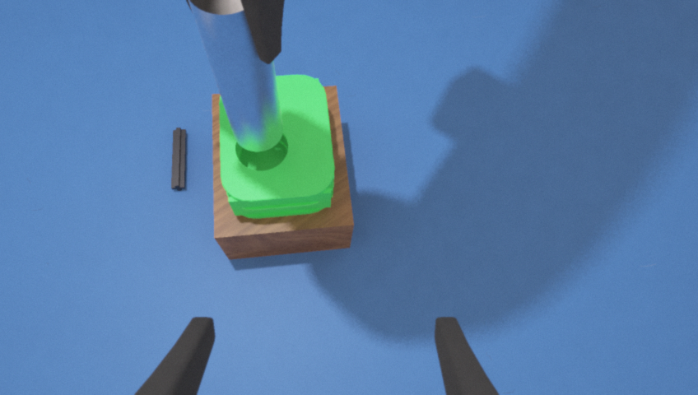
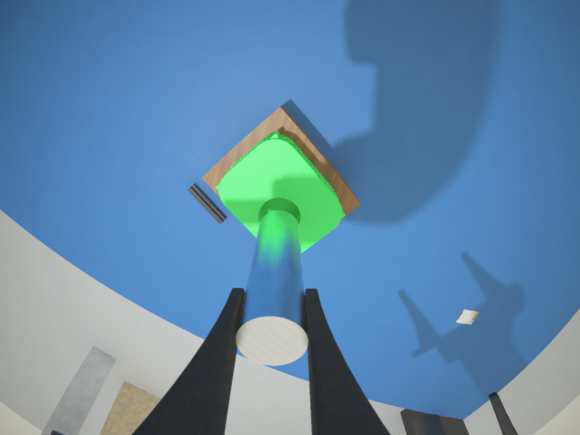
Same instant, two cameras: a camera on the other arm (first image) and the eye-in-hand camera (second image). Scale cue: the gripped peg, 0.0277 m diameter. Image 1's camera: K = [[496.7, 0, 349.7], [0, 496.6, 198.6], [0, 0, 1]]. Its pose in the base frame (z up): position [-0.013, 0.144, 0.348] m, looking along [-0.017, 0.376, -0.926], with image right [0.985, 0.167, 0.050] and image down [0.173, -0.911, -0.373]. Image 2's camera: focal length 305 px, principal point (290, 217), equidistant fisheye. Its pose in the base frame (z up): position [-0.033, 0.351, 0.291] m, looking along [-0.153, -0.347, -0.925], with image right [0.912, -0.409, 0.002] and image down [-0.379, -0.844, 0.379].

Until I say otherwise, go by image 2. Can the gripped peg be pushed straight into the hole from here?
Yes. It's lined up and straight, so guide it straight in.
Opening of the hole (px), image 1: (261, 147)
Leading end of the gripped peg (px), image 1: (258, 129)
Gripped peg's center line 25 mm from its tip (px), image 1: (252, 105)
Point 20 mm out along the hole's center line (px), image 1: (257, 130)
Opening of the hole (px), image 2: (279, 217)
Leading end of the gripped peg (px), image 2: (279, 229)
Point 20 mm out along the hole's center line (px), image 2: (278, 228)
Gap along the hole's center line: 21.0 mm
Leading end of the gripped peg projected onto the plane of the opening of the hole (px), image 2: (279, 217)
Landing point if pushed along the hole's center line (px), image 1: (262, 147)
